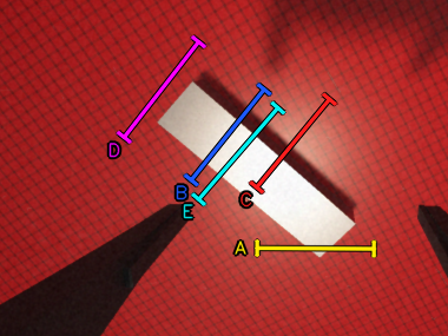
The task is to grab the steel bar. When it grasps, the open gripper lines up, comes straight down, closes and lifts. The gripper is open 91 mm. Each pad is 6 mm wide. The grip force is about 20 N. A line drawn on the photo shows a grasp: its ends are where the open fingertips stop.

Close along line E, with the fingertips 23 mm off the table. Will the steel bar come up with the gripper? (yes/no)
no
